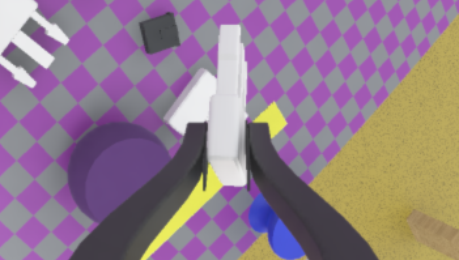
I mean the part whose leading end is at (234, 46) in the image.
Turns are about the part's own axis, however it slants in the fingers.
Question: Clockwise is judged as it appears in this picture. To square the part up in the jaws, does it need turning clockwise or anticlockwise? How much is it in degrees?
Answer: Clockwise, 6°

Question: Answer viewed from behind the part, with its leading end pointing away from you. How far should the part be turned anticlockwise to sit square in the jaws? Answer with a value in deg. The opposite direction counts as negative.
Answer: -6

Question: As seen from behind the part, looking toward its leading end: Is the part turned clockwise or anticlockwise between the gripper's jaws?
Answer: Anticlockwise

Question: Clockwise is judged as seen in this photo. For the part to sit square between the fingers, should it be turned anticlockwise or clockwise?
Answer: Clockwise
